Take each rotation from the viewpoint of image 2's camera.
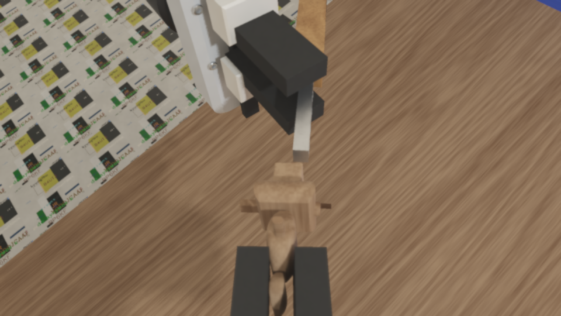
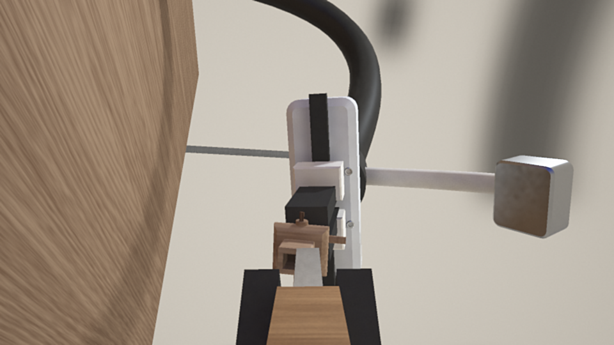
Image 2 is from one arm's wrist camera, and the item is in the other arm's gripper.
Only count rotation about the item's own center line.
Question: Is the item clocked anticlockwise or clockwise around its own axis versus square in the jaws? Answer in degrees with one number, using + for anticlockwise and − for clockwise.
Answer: -5

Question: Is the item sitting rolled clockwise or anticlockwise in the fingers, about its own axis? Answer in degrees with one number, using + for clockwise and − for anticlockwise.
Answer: +5
